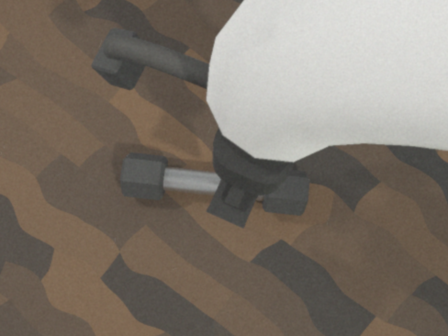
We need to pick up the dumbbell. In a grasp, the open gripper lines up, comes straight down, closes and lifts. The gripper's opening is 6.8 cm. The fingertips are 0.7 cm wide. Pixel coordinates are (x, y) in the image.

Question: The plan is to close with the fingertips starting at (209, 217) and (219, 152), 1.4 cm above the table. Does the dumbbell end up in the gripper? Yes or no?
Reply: Yes
